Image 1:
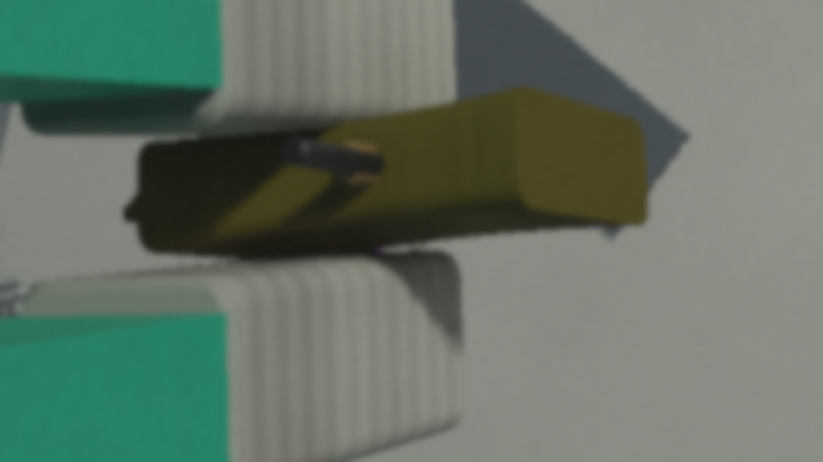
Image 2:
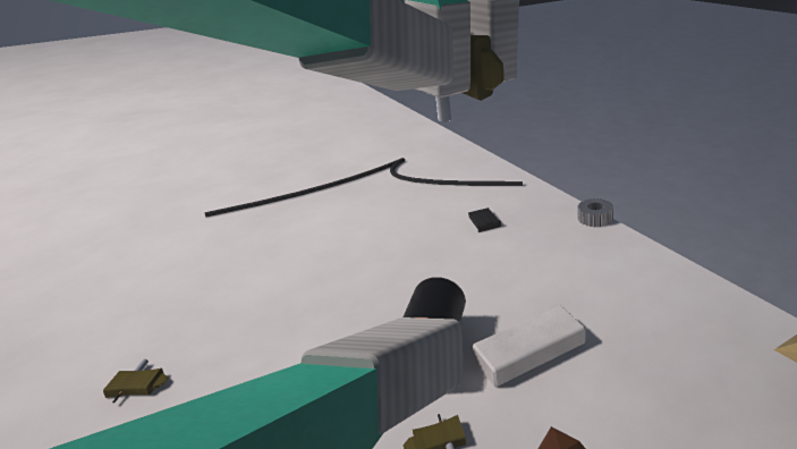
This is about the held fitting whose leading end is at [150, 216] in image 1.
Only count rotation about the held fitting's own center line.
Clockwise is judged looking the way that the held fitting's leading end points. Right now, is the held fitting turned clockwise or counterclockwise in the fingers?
Clockwise

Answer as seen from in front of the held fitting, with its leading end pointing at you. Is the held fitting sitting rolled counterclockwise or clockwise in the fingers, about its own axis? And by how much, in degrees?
Counterclockwise, 6 degrees
